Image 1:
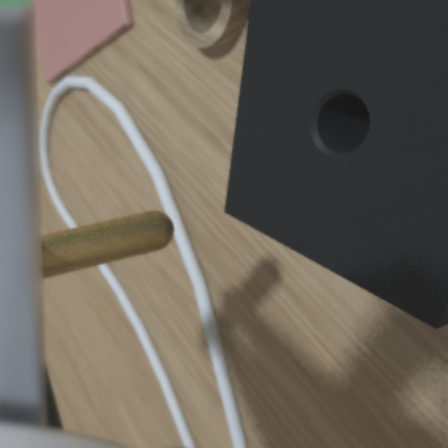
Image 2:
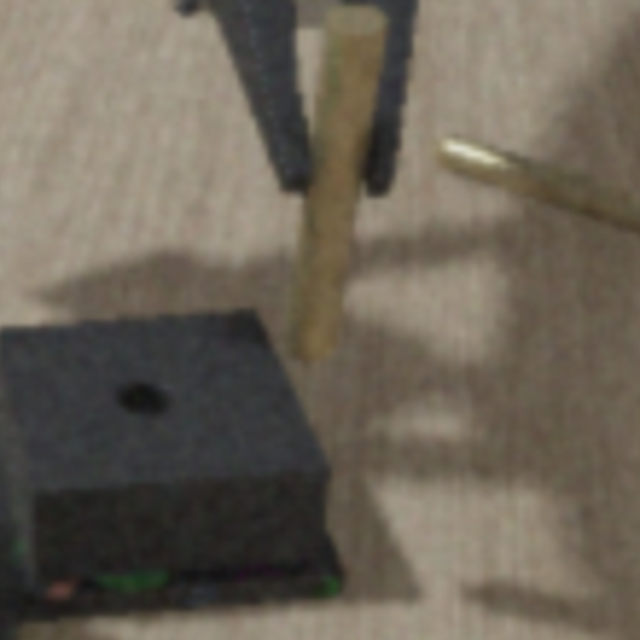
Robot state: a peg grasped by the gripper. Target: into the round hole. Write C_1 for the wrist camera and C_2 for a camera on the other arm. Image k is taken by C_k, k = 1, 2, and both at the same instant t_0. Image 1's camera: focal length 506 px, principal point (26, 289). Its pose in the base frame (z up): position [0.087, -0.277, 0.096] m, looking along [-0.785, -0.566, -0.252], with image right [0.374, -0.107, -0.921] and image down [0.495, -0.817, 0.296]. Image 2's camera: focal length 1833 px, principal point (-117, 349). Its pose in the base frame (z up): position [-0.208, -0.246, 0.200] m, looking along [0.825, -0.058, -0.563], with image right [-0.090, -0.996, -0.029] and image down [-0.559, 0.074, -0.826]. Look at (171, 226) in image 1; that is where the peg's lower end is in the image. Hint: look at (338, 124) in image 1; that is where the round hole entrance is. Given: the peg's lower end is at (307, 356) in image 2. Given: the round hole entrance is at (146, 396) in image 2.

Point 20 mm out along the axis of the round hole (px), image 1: (233, 154)
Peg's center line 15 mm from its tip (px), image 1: (100, 243)
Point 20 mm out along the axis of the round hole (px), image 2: (153, 293)
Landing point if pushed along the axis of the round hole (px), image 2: (296, 449)
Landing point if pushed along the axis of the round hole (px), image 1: (244, 203)

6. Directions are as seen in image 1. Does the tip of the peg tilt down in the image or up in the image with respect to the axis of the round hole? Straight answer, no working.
Down

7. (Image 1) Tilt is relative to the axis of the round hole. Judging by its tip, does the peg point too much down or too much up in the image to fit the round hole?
down

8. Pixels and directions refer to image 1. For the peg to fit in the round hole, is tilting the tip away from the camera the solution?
Yes

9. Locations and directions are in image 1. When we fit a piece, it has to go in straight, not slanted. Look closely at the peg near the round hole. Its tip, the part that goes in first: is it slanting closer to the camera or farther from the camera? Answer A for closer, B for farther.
A

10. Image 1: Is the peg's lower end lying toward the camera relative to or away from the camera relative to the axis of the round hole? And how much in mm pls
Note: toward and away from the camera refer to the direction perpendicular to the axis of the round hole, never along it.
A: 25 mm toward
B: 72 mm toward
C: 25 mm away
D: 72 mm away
C

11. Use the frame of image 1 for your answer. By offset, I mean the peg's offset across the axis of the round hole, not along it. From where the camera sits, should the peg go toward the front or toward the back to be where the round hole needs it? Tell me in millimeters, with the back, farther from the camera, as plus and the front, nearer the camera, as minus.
-25 mm

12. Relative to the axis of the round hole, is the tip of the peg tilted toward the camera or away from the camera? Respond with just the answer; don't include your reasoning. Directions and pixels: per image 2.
Away

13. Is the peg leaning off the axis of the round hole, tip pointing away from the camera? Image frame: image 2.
Yes
